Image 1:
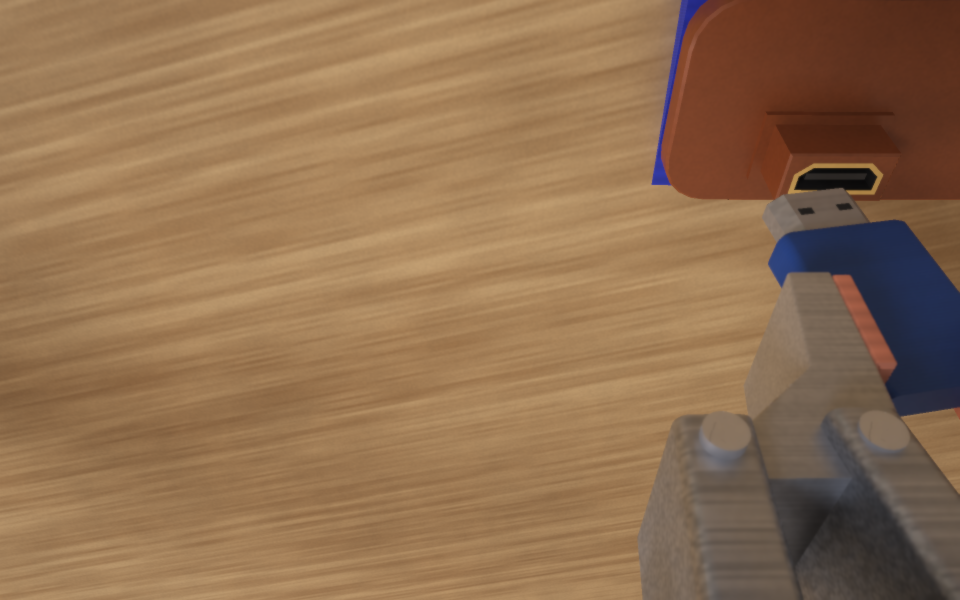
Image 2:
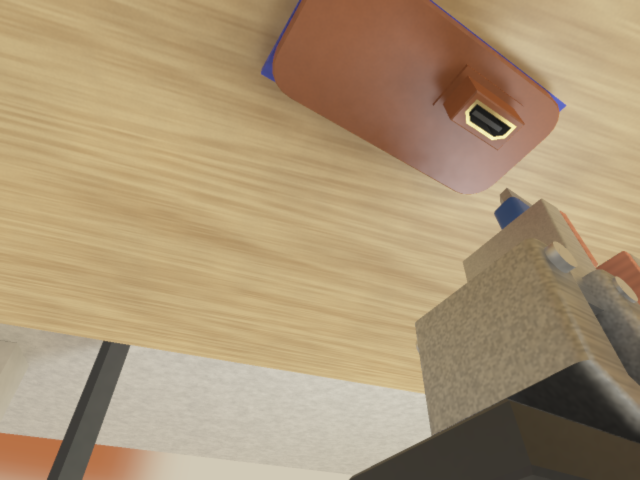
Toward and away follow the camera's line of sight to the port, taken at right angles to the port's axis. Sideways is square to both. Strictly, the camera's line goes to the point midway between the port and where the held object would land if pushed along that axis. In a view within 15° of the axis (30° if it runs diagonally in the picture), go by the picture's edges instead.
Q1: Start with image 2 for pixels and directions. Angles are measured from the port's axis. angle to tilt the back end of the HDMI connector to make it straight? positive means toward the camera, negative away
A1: -11°
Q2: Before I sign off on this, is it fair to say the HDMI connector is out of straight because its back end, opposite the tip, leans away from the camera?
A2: No
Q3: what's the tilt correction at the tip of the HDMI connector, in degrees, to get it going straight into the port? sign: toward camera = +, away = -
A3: +11°
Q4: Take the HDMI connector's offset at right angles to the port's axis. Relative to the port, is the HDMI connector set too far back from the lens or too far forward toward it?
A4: Too far back from the lens, 16.7 mm.
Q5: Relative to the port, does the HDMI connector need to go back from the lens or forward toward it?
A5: Forward toward the lens, 16.7 mm.
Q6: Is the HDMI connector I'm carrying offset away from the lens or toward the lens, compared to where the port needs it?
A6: It's offset away from the lens.
